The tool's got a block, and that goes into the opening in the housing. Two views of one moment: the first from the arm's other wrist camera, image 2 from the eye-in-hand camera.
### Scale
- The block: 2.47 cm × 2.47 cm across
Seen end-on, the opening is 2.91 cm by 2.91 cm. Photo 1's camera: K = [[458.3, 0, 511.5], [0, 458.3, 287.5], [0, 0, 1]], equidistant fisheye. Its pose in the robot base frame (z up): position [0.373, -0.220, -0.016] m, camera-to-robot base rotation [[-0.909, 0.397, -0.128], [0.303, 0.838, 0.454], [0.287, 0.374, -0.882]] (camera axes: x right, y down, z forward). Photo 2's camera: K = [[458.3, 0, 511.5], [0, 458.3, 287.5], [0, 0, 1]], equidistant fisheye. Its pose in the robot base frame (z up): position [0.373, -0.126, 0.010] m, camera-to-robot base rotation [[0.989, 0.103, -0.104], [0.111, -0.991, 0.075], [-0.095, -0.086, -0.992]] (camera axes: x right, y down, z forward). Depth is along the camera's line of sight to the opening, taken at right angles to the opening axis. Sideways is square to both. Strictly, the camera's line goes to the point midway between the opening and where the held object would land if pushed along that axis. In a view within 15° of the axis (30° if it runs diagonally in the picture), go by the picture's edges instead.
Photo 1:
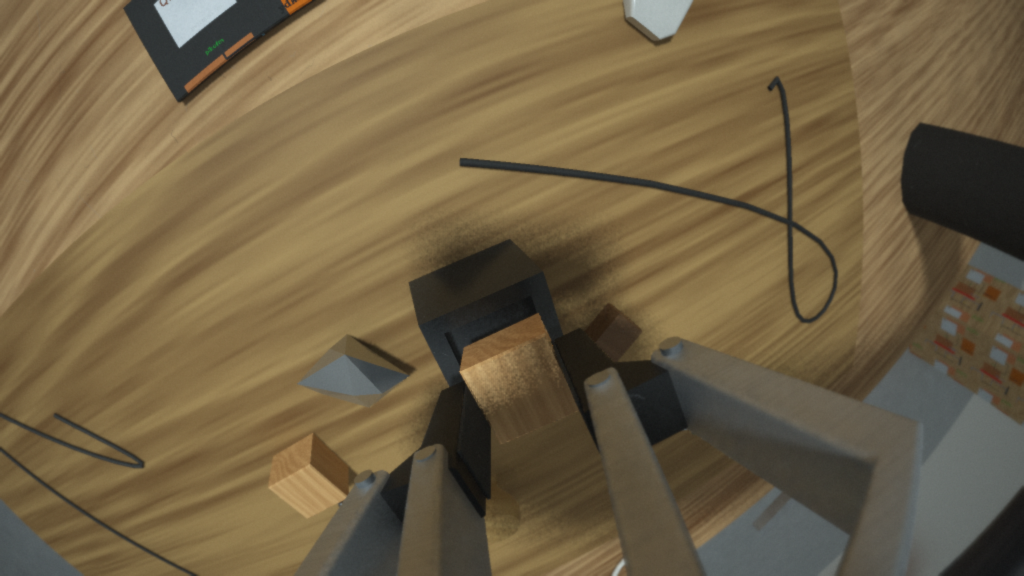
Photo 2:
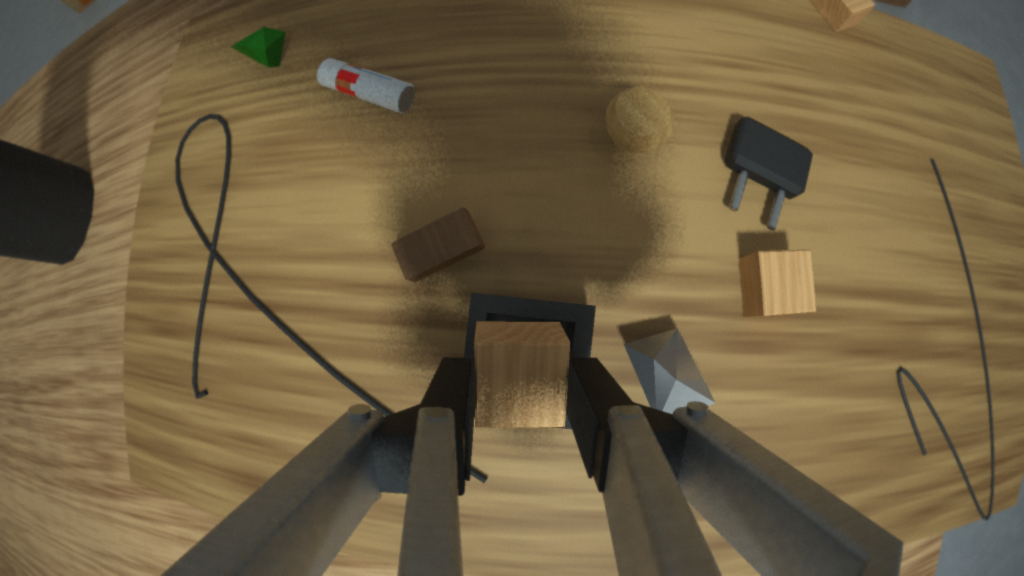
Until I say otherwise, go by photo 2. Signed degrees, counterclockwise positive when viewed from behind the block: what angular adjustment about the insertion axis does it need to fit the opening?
-5
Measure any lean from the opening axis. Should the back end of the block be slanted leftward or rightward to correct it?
It should be slanted leftward.
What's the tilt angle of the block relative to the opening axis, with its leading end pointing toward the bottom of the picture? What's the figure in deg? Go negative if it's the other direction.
-16
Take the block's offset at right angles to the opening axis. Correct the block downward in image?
Yes
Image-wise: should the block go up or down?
Down
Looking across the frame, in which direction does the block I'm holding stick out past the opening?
To the left.
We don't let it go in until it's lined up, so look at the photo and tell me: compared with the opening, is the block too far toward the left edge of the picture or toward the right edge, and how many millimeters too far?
Toward the left edge, 2.2 mm
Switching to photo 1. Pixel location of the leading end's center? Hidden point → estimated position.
[518, 364]
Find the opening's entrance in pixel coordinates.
[502, 351]
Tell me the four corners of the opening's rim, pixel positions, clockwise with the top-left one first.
[444, 333], [531, 295], [555, 366], [477, 401]
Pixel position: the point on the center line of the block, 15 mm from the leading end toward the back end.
[521, 383]
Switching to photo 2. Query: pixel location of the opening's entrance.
[526, 361]
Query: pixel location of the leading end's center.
[517, 360]
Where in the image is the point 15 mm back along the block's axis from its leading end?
[520, 379]
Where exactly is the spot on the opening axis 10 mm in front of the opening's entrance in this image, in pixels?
[523, 364]
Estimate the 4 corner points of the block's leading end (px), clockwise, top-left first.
[478, 323], [556, 323], [553, 394], [479, 394]
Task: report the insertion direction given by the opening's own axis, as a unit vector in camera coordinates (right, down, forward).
[0.10, 0.09, 0.99]
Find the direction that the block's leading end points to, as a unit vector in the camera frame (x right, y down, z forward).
[-0.04, -0.20, 0.98]
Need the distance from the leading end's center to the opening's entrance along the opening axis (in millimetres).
8.6
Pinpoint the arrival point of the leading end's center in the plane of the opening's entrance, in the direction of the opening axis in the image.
[519, 358]
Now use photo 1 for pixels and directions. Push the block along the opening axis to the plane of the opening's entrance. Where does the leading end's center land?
[510, 350]
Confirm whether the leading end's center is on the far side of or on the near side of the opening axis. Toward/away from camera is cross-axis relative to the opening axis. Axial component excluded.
Far side
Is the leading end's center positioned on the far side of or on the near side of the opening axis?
Far side
